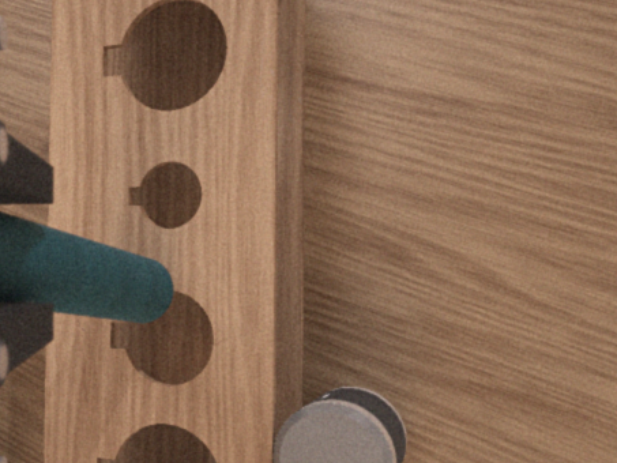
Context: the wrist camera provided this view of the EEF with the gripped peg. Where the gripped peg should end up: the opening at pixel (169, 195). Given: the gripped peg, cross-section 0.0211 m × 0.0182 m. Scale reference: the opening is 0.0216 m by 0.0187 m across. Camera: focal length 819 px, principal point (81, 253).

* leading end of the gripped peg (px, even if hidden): (143, 290)
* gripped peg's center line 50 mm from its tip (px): (59, 272)
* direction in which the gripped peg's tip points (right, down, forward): [0.45, 0.12, 0.89]
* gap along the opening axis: 0.9 mm
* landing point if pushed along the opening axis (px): (145, 290)
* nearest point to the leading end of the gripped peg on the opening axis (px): (168, 194)
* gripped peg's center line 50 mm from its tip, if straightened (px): (59, 291)
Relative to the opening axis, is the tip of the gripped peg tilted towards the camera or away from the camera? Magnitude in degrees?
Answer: towards, 1 degree
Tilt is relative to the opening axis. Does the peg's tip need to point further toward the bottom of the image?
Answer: No
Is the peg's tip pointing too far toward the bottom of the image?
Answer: Yes
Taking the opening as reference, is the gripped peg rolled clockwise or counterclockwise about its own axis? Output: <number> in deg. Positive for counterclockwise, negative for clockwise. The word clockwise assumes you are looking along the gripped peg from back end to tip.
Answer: 0
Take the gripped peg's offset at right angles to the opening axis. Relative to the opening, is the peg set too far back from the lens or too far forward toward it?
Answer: Too far back from the lens, 3.4 mm.
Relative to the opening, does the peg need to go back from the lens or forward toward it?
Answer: Forward toward the lens, 3.4 mm.
